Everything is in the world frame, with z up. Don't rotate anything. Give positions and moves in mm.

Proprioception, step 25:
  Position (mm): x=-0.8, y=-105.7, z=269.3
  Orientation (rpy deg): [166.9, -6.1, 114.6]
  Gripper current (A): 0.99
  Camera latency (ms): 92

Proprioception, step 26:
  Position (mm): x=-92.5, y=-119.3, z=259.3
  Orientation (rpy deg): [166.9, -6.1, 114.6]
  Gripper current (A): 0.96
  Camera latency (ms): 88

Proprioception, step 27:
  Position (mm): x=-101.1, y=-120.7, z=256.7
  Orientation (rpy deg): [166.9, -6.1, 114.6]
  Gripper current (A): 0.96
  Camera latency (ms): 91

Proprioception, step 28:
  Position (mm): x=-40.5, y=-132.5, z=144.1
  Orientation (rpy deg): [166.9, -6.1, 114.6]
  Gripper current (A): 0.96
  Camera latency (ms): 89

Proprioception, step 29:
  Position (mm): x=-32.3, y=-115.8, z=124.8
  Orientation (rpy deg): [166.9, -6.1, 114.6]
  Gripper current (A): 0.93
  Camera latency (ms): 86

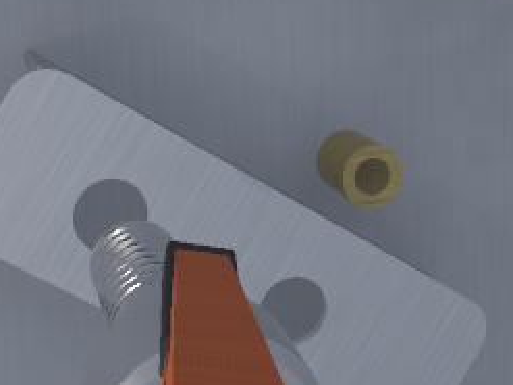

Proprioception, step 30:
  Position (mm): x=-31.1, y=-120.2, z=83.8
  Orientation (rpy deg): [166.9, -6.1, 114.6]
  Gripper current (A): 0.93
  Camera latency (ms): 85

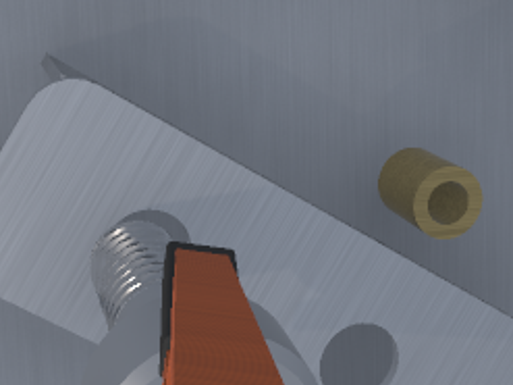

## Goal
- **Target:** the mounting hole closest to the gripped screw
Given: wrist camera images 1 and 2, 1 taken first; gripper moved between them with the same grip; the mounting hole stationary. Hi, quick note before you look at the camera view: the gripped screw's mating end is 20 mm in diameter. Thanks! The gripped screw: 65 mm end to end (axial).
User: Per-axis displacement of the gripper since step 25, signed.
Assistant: x=-30.3, y=-14.5, z=-185.5
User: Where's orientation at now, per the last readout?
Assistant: [166.9, -6.1, 114.6]
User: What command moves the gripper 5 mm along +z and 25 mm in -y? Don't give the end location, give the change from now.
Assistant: x=0.0, y=-25.0, z=5.0
